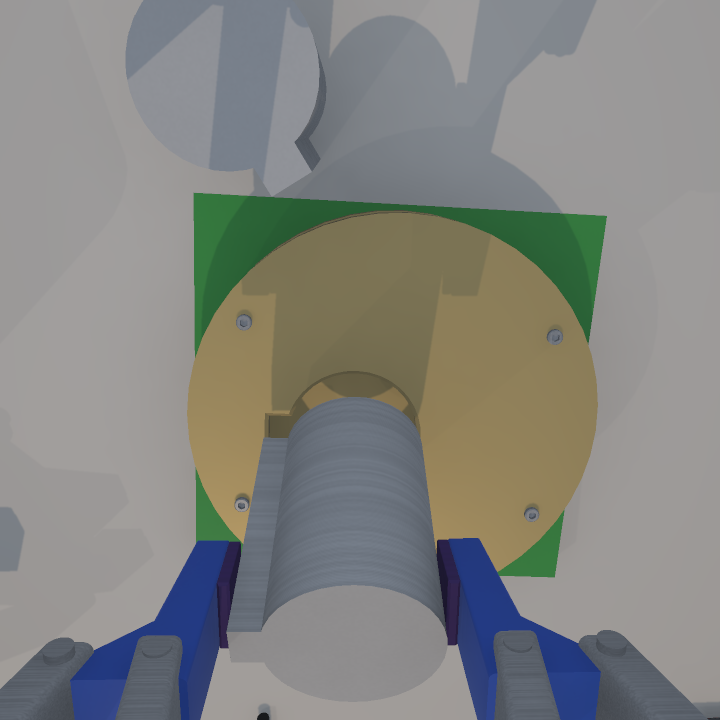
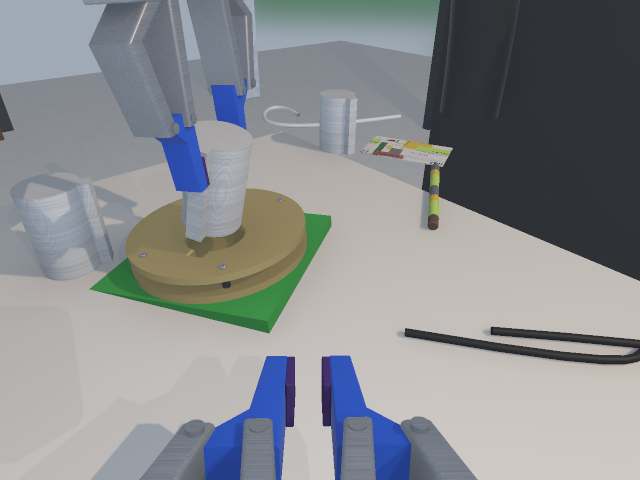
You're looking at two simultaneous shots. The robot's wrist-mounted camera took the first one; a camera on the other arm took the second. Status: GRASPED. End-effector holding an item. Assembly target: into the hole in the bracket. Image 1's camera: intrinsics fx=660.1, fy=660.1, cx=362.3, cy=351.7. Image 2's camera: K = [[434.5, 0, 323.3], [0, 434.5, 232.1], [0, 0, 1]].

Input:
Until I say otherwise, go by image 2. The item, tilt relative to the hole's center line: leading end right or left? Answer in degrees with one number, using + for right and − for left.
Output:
-14

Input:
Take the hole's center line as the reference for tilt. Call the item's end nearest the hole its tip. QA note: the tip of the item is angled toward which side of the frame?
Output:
Left

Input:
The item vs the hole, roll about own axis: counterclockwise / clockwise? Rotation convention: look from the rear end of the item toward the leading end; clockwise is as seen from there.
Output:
Counterclockwise

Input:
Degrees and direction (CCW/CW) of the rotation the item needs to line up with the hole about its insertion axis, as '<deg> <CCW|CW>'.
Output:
3 CW

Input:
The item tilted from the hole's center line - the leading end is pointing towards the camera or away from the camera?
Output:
Away

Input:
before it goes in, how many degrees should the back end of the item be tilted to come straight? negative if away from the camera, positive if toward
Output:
-11°
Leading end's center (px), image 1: [354, 452]
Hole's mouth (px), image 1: [353, 436]
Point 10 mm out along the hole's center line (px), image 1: [353, 450]
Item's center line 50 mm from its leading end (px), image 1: [353, 618]
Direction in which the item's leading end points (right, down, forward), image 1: [-0.01, -0.52, 0.85]
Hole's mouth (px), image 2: [215, 235]
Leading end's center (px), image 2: [212, 219]
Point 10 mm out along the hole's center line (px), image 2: [212, 221]
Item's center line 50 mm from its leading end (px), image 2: [218, 145]
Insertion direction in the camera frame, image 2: [0.06, 0.86, 0.51]
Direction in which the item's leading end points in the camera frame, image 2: [-0.22, 0.78, 0.58]
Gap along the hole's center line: 11.5 mm
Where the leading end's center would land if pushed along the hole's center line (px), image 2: [215, 235]
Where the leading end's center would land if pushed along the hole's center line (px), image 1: [353, 435]

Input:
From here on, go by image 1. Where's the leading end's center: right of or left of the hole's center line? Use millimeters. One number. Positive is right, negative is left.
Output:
+0.1
